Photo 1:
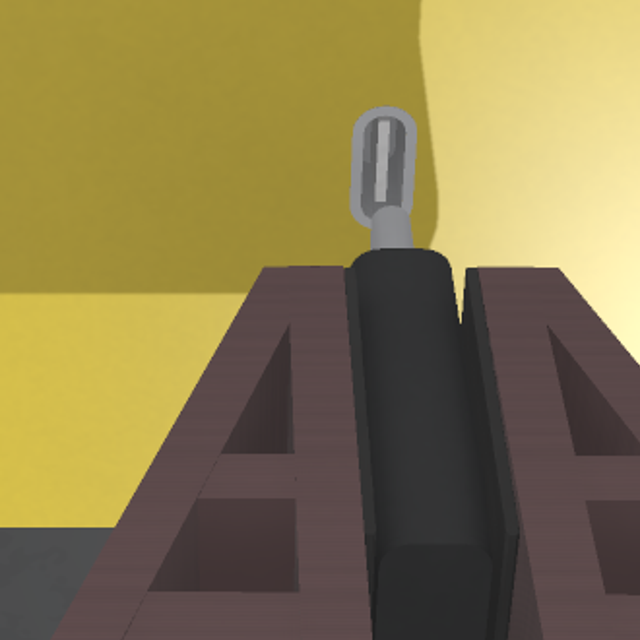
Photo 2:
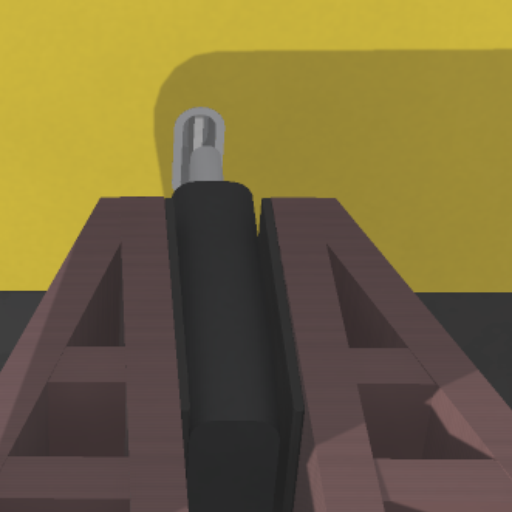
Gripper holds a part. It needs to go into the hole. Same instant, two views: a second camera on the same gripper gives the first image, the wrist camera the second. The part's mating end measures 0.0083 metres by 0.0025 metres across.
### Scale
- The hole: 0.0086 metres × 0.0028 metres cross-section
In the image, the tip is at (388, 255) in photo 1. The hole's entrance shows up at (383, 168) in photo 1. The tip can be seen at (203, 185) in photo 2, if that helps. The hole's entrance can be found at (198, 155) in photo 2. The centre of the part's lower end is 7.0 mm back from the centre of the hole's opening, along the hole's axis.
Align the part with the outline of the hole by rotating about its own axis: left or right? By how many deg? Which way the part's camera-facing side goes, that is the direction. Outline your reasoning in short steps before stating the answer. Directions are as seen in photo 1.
Across its tip, its midline runs from (369, 255) to (407, 255)
Matched to the hole, that would run from (369, 255) to (407, 255)
So it's rolled about 0°
Answer: 0 degrees
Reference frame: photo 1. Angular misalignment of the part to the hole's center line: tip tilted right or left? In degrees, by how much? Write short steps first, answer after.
Tip at (388, 255)
30 mm back along its center line: (428, 593)
If it were straight, that would be at (423, 593)
The difference has a component of 4.4 px right
At about 18.98 px/mm, that's 4.4 / 18.98 = 0.2 mm
Its tail end leans asin(0.2 / 30) = 0° that way
Answer: 0 degrees
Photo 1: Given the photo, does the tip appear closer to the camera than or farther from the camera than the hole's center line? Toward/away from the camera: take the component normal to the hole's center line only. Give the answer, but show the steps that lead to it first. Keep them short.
Photo 1: tip at (388, 255), hole at (383, 168)
Photo 2: tip at (203, 185), hole at (198, 155)
Let g be the gap along the axis, d the offset away from photo 1's camera, and s the offset to the right in photo 1
s ≈ -0.2 mm
In photo 1 it looks 5.7 mm out along the axis: 0.57 g + 0.82 d = 5.7
In photo 2 it looks 2.5 mm out along the axis: 0.6 g - 0.8 d = 2.5
Solving: g = 7.0 mm, d = 2.1 mm
Answer: Farther
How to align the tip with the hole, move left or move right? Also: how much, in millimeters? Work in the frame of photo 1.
Right, 0.2 mm
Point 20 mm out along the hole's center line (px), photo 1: (403, 358)
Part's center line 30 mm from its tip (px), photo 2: (228, 459)
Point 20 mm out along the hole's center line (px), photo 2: (213, 311)
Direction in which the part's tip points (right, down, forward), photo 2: [0.04, -0.59, 0.80]
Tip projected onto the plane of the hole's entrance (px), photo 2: (198, 135)
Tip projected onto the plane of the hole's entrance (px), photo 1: (382, 194)
